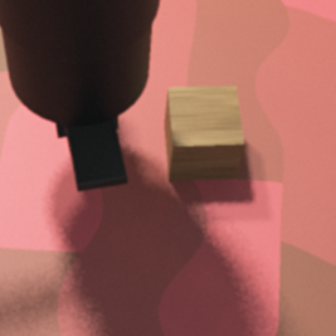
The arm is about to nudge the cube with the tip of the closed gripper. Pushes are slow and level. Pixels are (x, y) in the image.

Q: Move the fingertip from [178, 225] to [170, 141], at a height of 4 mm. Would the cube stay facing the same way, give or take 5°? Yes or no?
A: No
